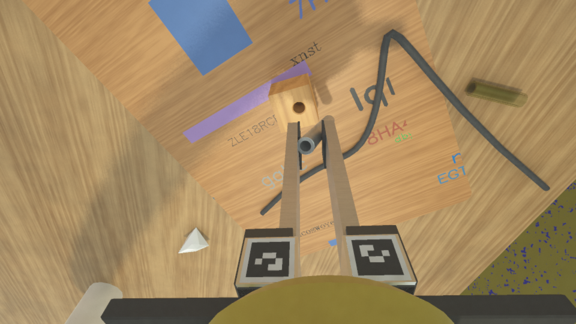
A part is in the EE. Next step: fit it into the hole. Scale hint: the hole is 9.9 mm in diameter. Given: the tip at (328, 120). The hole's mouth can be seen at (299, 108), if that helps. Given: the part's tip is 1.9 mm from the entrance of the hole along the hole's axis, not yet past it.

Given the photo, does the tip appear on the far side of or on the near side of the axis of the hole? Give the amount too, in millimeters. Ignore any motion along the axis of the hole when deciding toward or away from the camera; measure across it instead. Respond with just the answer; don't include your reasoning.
13.6 mm to the far side

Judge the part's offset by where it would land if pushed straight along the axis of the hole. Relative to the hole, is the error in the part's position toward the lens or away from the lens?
Away from the lens

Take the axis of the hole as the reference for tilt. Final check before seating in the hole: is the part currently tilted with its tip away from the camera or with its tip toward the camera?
It is tilted with its tip 18° away from the camera.

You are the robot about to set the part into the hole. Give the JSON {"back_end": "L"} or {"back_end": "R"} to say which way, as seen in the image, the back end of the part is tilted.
{"back_end": "L"}

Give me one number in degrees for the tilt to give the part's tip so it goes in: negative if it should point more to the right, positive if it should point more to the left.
+12°

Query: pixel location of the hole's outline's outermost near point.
(298, 102)

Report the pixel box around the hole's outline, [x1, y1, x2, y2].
[292, 102, 305, 113]

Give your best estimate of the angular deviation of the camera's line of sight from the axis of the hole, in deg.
23

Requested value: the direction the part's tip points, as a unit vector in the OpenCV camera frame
[0.28, -0.29, 0.91]

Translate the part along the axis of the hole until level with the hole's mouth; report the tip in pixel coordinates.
(328, 119)

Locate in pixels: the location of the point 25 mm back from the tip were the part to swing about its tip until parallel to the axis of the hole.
(331, 135)

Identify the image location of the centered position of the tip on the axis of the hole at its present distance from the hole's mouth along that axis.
(299, 109)
